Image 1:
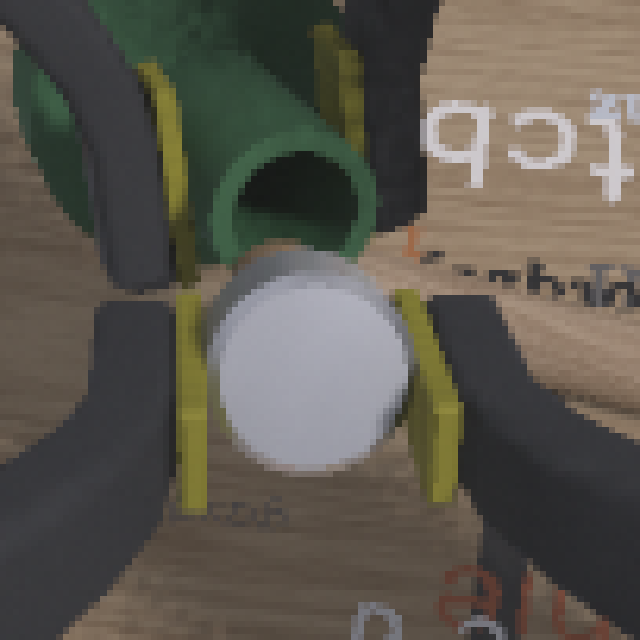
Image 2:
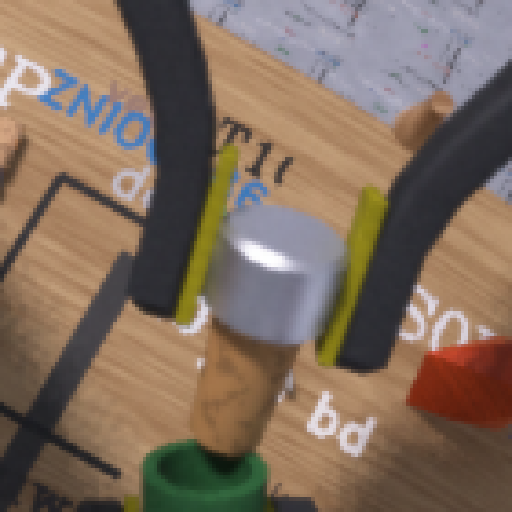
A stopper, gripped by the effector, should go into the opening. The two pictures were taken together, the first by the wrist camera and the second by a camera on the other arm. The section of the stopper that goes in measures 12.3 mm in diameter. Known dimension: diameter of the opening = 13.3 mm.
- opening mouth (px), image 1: (296, 213)
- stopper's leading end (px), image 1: (279, 292)
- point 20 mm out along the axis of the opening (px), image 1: (364, 289)
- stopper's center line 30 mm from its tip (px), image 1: (310, 369)
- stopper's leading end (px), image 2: (225, 430)
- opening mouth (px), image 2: (204, 467)
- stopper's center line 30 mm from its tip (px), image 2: (282, 250)
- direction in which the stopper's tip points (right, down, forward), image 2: [-0.18, 0.81, 0.55]
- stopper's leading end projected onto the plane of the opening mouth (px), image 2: (224, 444)
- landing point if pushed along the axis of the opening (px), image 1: (272, 284)
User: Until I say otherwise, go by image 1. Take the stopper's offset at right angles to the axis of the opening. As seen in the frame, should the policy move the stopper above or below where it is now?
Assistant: Above
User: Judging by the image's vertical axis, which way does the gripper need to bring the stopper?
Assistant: Up
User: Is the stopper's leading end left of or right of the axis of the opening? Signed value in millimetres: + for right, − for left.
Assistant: -2.4
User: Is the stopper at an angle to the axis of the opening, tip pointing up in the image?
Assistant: no
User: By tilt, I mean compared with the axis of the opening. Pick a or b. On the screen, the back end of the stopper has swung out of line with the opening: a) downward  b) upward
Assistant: b
